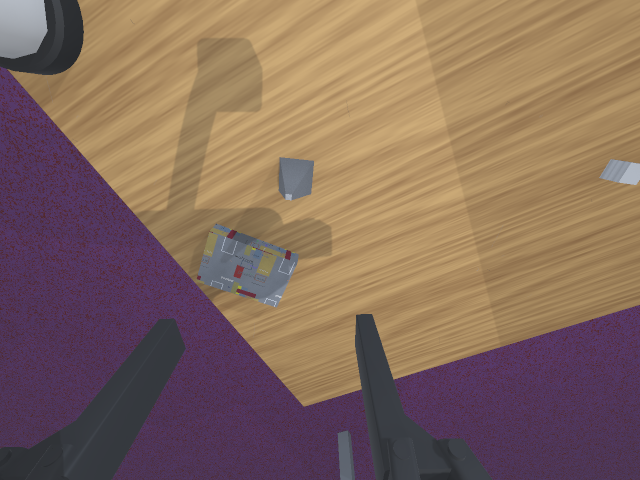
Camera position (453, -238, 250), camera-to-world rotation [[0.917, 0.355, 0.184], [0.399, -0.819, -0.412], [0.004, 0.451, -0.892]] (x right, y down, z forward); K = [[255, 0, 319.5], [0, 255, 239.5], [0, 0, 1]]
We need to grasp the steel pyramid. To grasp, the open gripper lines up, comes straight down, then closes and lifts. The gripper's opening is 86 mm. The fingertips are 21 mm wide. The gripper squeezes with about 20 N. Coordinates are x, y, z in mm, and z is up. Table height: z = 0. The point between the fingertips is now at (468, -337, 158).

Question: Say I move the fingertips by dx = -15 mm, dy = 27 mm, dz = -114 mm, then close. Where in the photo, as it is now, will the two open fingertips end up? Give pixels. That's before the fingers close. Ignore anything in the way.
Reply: (233, 201) and (336, 198)

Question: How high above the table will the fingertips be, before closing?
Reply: 44 mm

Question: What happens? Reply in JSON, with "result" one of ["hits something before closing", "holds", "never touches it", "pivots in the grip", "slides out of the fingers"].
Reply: {"result": "holds"}

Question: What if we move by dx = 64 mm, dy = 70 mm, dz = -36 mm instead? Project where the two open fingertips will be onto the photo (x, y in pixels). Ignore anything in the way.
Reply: (352, 232) and (509, 227)

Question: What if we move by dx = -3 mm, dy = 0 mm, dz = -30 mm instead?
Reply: (200, 293) and (345, 290)
